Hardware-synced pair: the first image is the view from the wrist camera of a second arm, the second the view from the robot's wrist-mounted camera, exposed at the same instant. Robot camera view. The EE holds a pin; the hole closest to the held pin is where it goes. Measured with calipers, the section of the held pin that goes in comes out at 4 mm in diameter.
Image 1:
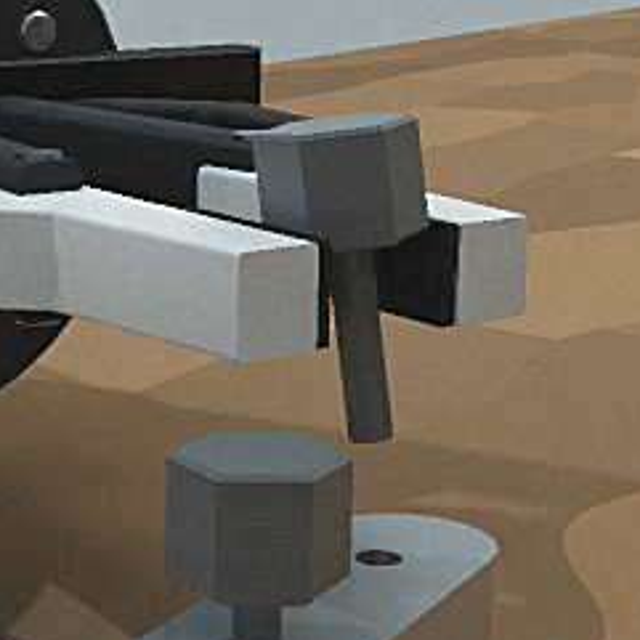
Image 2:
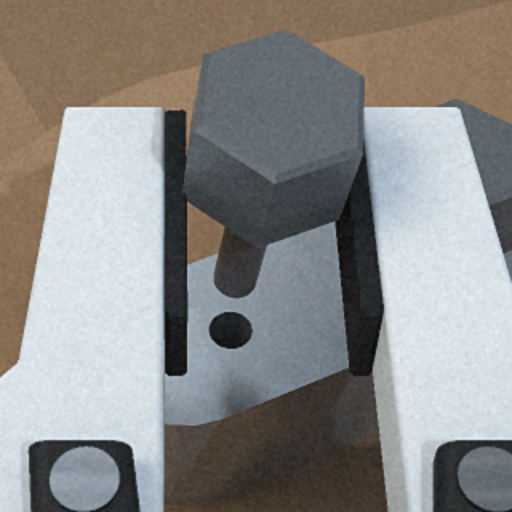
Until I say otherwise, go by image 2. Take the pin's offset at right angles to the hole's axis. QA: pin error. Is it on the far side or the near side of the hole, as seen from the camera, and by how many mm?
Near side, 1.4 mm
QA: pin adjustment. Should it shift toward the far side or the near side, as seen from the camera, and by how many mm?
Far side, 1.4 mm
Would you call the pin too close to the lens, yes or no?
Yes
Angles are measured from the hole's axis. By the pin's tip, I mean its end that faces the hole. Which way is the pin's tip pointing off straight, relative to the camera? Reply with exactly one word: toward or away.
away
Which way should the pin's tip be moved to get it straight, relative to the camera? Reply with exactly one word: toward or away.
toward
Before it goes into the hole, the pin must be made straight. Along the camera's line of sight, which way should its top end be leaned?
Away from the camera
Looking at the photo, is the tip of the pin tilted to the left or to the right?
To the left.
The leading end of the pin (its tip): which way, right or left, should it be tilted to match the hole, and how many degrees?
Right, 6°
